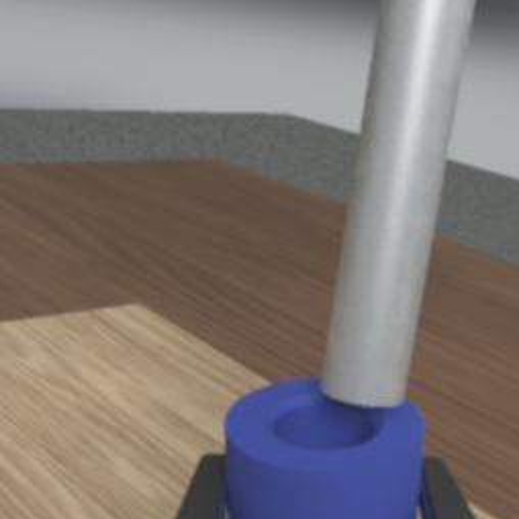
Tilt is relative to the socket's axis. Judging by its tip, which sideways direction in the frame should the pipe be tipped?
Right
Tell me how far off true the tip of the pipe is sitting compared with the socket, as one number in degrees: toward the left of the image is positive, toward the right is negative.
7°
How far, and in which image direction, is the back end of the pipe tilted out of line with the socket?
7° to the right
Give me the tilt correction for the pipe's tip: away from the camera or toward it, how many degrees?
Away from the camera, 12°
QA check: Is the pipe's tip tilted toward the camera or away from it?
The tip is tilted 12° toward the camera.
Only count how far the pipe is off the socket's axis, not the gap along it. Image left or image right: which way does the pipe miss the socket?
Image right
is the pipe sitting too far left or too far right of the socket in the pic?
too far right
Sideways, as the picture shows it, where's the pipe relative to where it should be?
Too far right
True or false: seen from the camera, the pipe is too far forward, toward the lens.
False
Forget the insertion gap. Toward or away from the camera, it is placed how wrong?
Too far away from the camera
